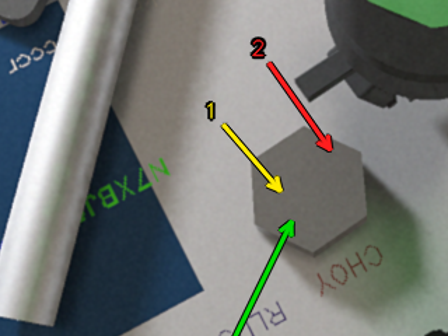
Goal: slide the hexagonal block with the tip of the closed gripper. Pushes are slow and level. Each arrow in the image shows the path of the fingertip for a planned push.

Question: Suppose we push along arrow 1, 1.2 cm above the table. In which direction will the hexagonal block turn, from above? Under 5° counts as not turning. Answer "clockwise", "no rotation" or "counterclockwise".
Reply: counterclockwise
